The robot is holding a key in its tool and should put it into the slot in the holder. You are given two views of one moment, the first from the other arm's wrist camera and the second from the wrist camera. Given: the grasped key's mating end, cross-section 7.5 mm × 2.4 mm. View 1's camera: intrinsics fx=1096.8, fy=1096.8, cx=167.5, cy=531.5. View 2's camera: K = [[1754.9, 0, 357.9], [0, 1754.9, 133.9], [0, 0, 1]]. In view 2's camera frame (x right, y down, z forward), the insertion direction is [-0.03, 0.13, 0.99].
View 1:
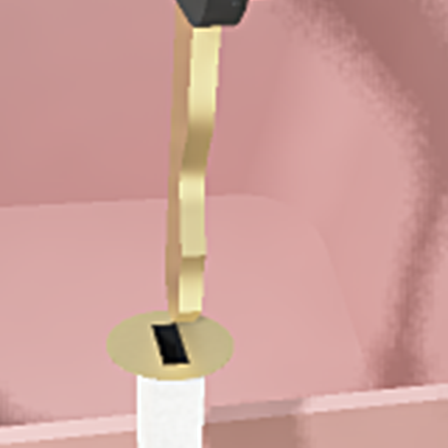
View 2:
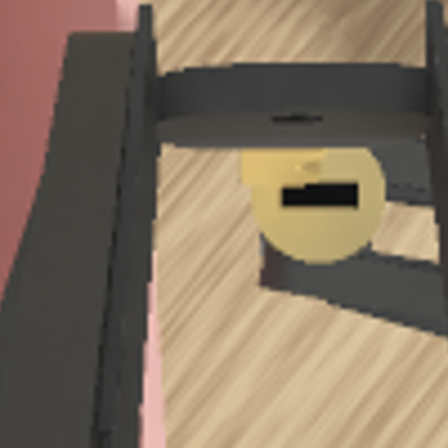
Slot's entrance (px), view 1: (170, 344)
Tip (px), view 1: (181, 316)
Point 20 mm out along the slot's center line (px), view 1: (174, 160)
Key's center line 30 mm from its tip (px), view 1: (197, 27)
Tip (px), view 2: (278, 175)
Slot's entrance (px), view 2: (318, 195)
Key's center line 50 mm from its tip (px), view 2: (296, 92)
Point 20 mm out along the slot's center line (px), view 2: (321, 174)
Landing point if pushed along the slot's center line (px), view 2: (278, 175)
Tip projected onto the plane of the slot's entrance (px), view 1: (181, 322)

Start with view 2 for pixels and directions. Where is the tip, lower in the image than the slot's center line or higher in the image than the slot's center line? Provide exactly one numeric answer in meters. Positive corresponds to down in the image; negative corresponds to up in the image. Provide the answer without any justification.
-0.002

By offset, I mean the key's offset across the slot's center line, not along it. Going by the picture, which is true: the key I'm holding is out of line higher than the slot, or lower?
higher

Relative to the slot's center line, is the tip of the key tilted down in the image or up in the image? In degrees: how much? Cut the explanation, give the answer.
Down, 1°

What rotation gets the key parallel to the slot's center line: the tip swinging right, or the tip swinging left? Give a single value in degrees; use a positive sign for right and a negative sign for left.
+2

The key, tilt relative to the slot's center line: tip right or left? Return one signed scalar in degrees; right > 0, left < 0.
-2

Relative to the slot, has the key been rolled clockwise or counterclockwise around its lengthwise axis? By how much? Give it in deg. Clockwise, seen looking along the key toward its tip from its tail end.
Counterclockwise, 2°

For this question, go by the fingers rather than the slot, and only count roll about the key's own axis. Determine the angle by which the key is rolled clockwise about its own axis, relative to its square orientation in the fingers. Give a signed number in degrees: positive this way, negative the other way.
0

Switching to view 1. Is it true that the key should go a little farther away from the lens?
No

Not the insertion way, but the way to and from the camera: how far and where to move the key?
4 mm closer to the camera

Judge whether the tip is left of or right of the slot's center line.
Right
